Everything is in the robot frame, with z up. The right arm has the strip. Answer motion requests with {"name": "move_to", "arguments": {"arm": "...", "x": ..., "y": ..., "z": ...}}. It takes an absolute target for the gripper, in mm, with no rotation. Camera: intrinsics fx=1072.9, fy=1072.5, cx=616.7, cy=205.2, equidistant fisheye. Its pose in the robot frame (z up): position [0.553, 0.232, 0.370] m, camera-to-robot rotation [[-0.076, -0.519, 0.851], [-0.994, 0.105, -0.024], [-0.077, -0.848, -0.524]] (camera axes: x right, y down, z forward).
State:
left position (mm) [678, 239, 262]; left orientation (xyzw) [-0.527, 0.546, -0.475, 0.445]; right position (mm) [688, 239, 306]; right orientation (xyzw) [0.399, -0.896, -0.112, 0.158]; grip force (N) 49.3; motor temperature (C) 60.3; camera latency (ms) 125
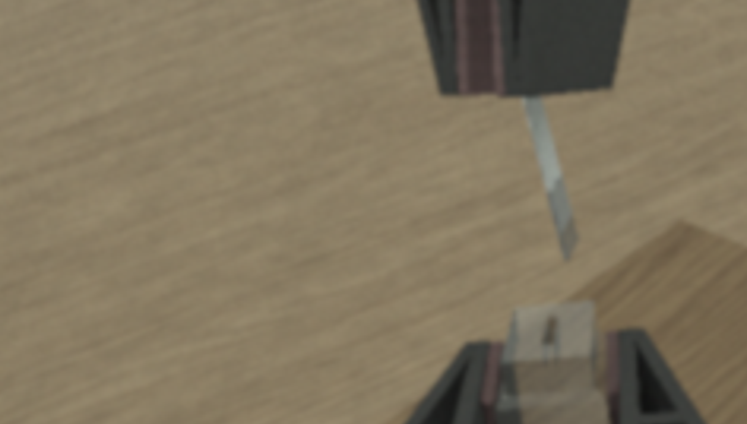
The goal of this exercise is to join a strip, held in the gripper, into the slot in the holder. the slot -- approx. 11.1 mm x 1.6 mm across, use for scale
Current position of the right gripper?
[688, 239, 306]
